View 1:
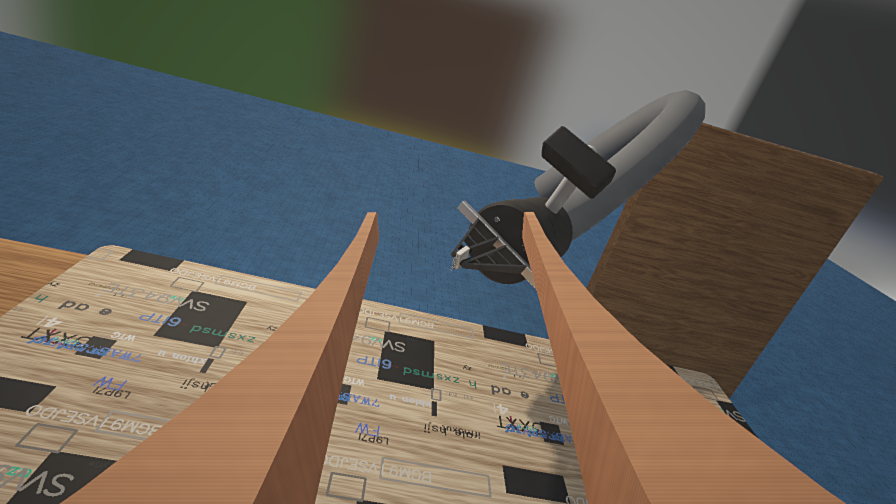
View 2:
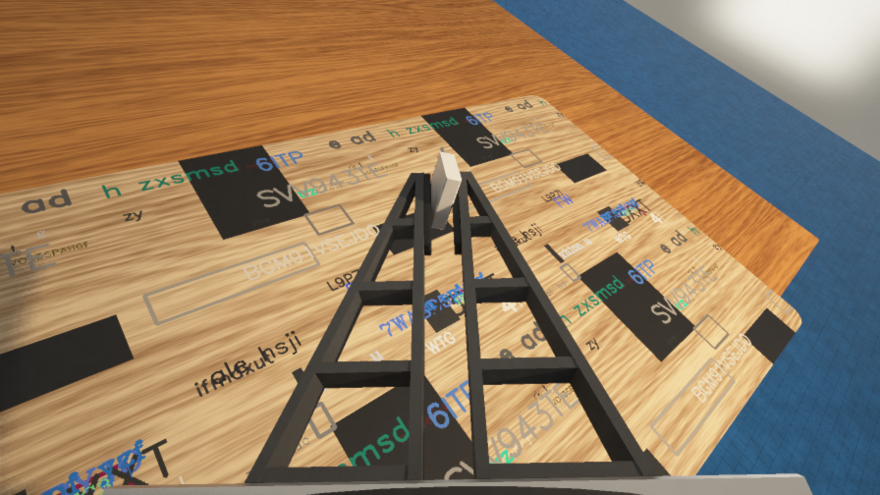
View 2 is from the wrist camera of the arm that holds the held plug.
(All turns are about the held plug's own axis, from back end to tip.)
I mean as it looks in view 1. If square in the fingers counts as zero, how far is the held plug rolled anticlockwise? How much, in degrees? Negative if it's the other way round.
+18

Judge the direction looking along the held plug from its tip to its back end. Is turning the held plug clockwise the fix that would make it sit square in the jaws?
Yes
